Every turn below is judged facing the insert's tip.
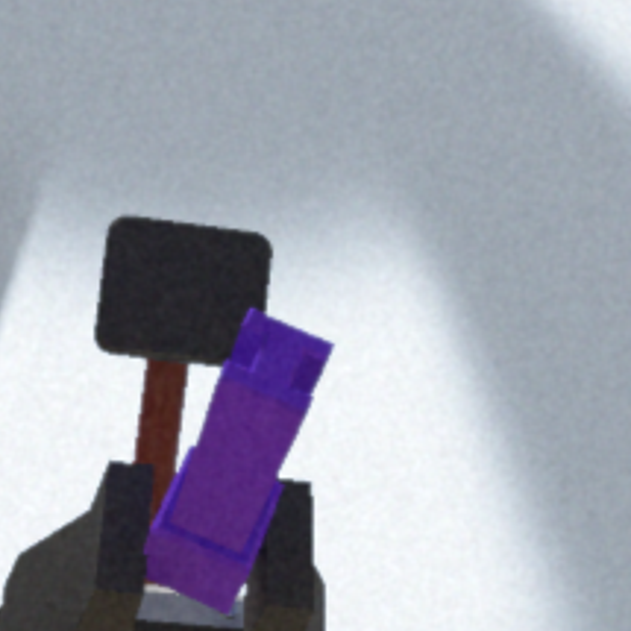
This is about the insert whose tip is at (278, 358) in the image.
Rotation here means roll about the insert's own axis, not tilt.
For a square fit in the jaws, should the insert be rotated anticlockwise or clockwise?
anticlockwise
